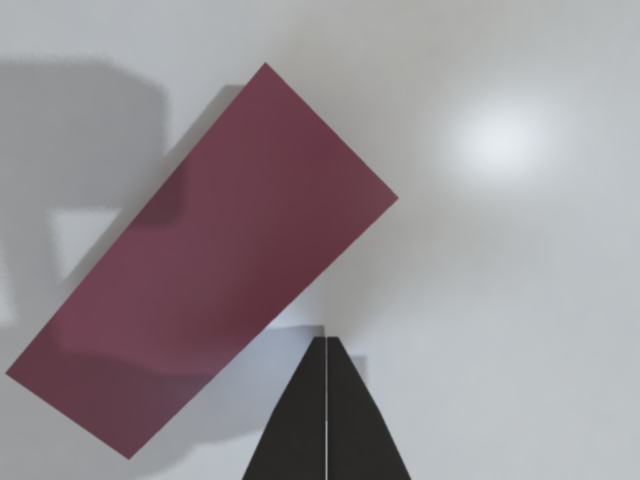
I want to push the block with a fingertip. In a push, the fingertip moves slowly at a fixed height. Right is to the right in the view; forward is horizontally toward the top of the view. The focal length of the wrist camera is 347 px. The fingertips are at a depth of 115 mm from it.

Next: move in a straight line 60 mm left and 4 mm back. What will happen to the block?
It slides, and turns clockwise by about 20° (seen from above).
